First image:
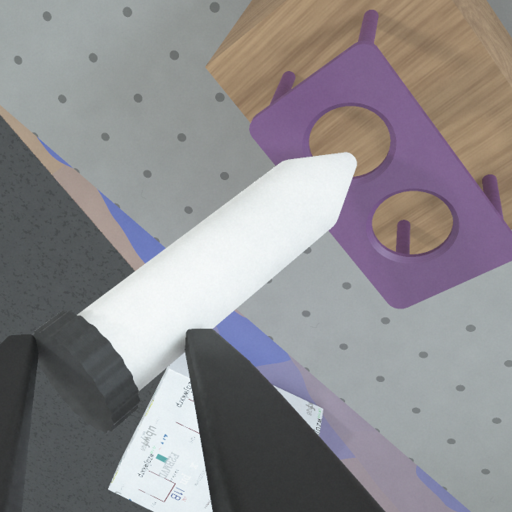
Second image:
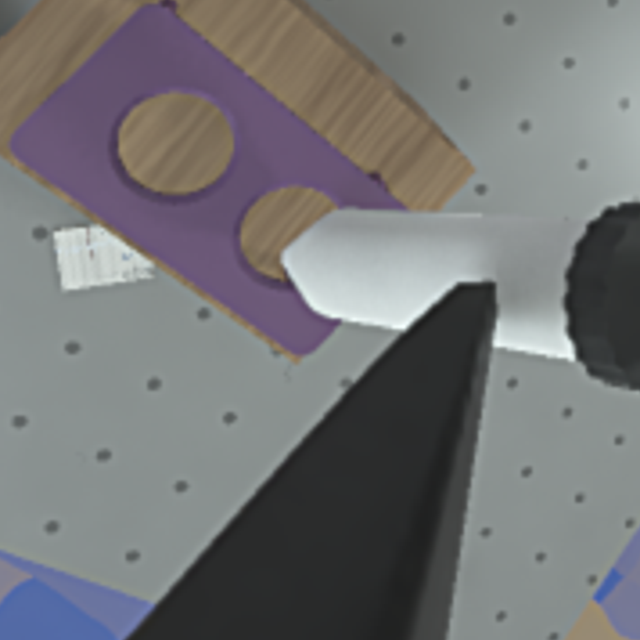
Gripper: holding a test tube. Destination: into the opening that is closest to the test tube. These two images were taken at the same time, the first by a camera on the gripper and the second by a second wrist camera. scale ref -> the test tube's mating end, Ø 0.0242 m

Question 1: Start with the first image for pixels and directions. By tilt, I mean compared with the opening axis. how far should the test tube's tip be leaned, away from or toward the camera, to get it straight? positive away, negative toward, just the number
+12°
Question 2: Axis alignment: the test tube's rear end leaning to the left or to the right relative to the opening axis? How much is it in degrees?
29 deg left
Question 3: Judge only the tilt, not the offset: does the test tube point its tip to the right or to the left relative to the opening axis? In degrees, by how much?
29 deg right
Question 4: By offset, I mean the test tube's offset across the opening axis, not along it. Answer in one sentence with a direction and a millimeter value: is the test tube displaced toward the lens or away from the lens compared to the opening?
It is displaced 0.7 mm toward the lens.
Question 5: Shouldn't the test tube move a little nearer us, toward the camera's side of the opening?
No
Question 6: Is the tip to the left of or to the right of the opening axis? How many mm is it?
0.9 mm right
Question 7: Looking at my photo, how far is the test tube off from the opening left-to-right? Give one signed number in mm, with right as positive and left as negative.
+0.9 mm
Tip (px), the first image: (348, 161)
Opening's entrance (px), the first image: (348, 145)
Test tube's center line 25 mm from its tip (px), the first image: (297, 201)
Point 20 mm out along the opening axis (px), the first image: (342, 173)
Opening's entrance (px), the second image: (293, 236)
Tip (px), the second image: (293, 257)
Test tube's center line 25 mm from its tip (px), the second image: (353, 263)
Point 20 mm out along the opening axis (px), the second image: (298, 265)
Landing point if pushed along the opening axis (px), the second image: (290, 239)
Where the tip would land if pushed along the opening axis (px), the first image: (351, 144)
